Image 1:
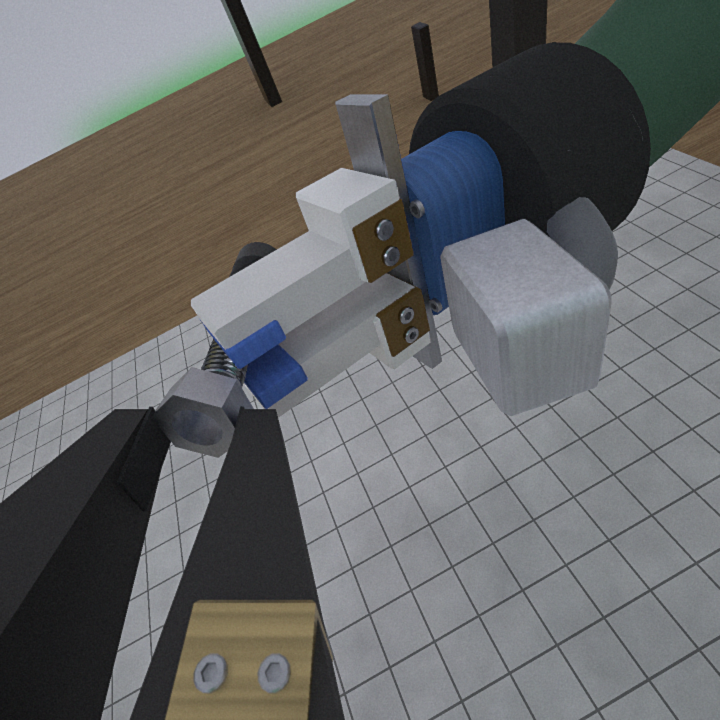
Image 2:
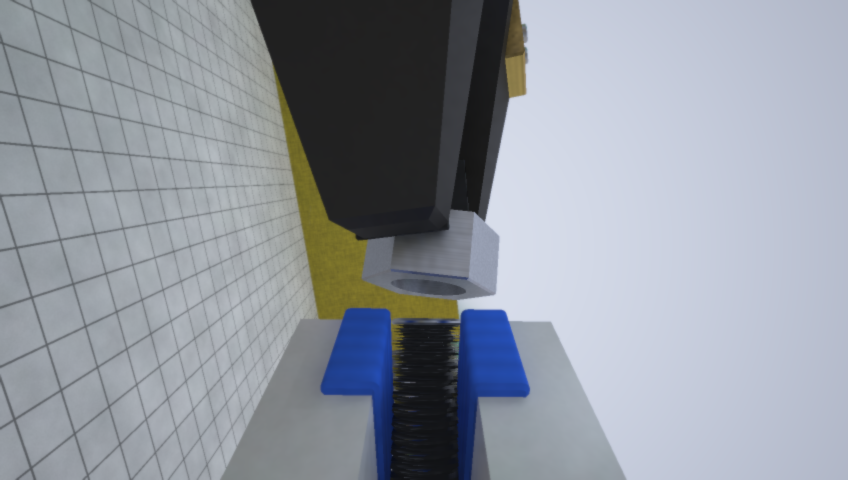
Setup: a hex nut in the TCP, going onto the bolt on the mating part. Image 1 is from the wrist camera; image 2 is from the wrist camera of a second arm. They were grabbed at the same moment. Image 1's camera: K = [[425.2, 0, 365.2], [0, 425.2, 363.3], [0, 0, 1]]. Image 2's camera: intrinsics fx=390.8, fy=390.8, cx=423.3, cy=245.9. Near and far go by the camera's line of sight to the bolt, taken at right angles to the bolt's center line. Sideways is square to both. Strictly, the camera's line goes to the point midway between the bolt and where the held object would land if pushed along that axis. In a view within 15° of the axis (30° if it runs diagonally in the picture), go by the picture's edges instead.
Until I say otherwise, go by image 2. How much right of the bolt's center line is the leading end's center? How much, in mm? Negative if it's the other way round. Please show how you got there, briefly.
Leading end at (428, 287), bolt at (427, 318)
Gap along the axis ≈ 5.0 mm
Pushed straight on, it lands at (428, 318)
Its miss has a component of 0.9 px right
Scale that way ≈ 6.21 px/mm
Offset = 0.9 / 6.21 = 0.1 mm
Answer: 0.1

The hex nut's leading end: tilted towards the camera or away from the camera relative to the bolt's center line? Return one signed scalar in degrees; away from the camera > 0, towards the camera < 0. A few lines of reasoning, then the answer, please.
Leading end at (428, 287)
10 mm back along its center line: (434, 230)
If it were straight, that would be at (428, 228)
The difference has a component of 1.3 px away from the camera
At about 1.42 px/mm, that's 1.3 / 1.42 = 0.9 mm
Its back end leans asin(0.9 / 10) = 5° that way, so its leading end points towards the camera
Answer: -5

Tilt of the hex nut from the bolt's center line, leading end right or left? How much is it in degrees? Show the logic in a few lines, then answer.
Leading end at (428, 287)
10 mm back along its center line: (434, 230)
If it were straight, that would be at (428, 228)
The difference has a component of 6.1 px right
At about 5.89 px/mm, that's 6.1 / 5.89 = 1.0 mm
Its back end leans asin(1.0 / 10) = 6° that way, so its leading end points left
Answer: left, 6°
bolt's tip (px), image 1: (219, 385)
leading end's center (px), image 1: (213, 399)
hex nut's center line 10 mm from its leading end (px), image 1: (197, 427)
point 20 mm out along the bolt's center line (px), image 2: (428, 199)
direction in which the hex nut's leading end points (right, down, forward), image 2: [-0.11, 0.95, -0.28]
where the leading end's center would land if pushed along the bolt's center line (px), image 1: (218, 385)
